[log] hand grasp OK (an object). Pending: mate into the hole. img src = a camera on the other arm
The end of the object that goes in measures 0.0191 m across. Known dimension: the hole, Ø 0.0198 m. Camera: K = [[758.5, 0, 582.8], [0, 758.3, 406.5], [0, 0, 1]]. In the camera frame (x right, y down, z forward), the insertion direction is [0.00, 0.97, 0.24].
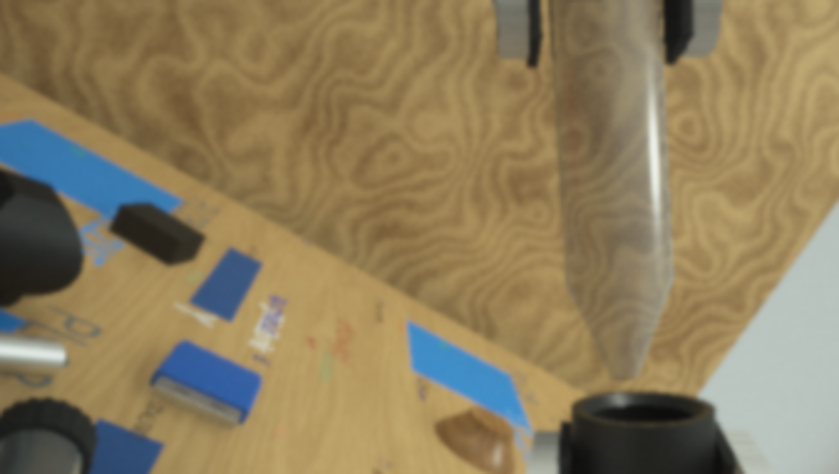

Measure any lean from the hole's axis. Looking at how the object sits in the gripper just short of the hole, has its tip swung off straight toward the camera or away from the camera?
Its tip has swung 8.9° toward the camera.

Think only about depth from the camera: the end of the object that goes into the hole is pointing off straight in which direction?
Toward the camera

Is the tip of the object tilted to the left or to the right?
The tip is tilted to the right.

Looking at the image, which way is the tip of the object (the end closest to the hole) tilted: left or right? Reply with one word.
right

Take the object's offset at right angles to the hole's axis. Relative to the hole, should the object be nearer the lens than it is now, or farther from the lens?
Farther

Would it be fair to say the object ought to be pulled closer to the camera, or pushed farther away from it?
pushed
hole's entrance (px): (642, 406)
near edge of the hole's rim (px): (643, 420)
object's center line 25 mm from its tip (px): (616, 237)
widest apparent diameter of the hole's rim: 104 px
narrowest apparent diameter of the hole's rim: 25 px
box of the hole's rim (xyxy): [591, 395, 695, 420]
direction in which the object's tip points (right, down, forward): [0.06, 0.99, 0.09]
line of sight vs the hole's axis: 75.9°
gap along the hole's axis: 6.9 mm
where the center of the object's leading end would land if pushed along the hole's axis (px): (623, 415)
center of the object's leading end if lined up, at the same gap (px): (643, 371)
